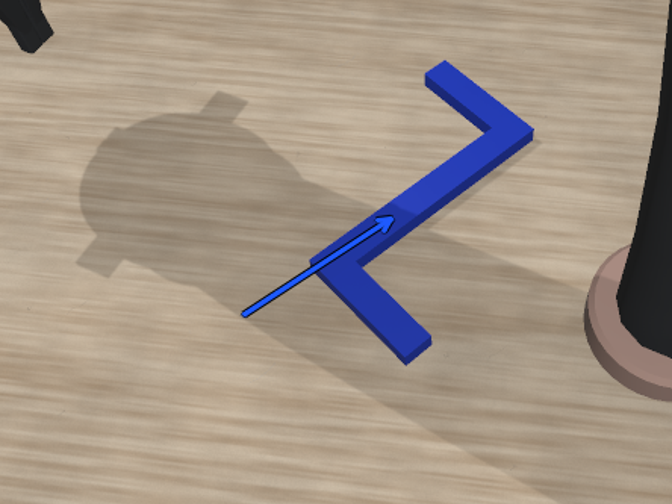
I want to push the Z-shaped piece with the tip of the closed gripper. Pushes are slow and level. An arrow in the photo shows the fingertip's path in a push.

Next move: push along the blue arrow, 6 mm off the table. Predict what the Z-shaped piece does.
It slides along with almost no turn.
